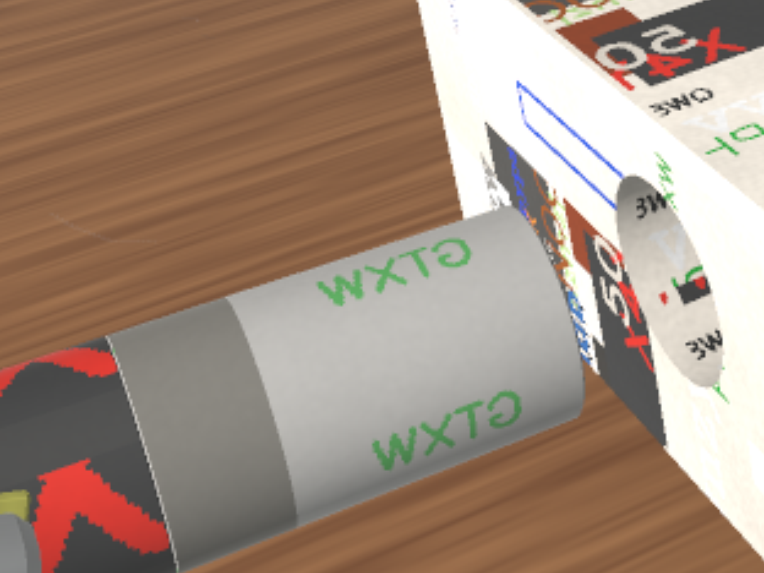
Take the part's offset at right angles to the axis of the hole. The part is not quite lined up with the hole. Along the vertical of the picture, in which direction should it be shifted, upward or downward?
Downward
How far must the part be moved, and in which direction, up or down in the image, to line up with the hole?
2 mm down
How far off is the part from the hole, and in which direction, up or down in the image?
2 mm up
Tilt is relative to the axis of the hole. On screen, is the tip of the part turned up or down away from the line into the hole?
down
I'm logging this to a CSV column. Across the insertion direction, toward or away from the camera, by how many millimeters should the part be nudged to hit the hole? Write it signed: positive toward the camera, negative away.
1
